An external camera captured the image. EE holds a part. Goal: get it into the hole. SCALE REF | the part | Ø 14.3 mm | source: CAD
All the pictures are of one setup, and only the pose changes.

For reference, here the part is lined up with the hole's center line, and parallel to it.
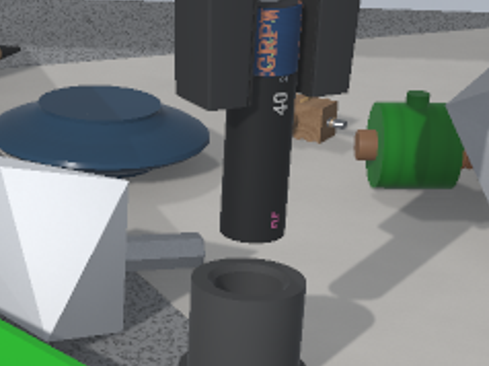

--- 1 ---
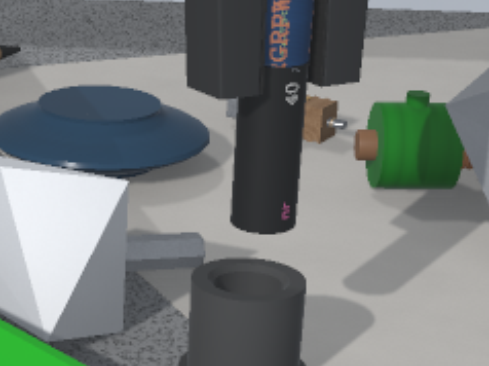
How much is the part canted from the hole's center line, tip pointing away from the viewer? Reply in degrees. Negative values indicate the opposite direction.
0
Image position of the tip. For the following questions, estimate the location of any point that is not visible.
(262, 223)
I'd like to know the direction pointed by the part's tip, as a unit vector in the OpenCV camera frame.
[-0.03, 0.87, 0.49]

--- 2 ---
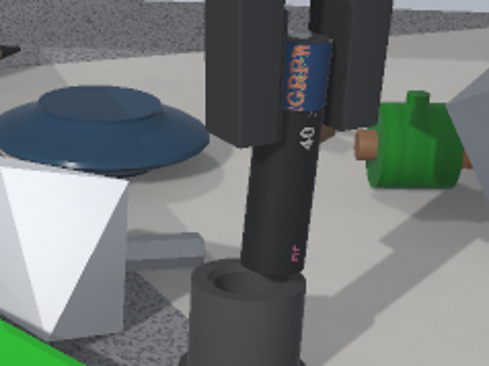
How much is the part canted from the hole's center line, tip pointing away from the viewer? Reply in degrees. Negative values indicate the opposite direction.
-3
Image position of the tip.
(271, 265)
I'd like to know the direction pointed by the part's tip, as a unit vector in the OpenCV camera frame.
[-0.08, 0.89, 0.45]

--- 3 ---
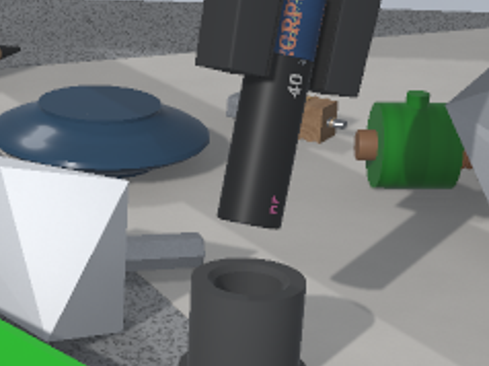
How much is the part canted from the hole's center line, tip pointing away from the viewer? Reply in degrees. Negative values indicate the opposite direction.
-18
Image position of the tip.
(248, 224)
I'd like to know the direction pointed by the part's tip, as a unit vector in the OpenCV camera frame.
[-0.18, 0.96, 0.19]

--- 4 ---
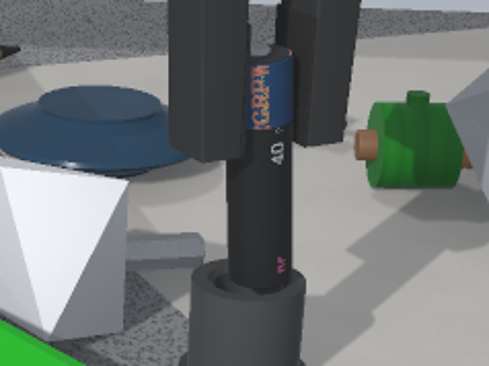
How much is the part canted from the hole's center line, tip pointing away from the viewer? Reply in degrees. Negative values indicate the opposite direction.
3
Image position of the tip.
(260, 275)
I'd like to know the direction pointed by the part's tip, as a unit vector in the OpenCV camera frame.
[0.05, 0.85, 0.53]

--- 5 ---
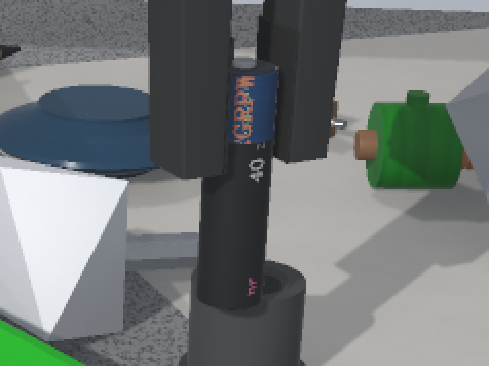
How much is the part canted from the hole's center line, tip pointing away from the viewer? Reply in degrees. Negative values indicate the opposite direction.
0
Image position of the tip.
(229, 298)
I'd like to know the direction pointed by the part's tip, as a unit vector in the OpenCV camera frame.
[-0.03, 0.87, 0.49]

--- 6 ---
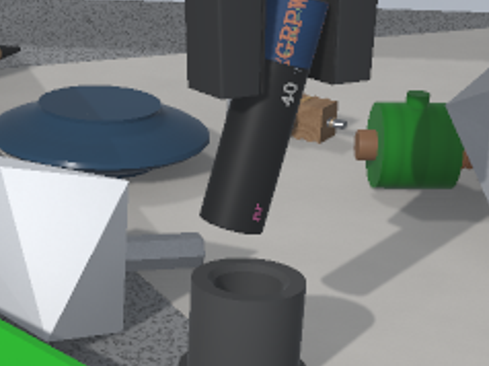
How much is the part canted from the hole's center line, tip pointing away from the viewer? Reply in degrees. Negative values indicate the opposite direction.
-10
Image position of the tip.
(230, 225)
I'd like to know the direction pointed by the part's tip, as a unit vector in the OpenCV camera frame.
[-0.25, 0.91, 0.34]
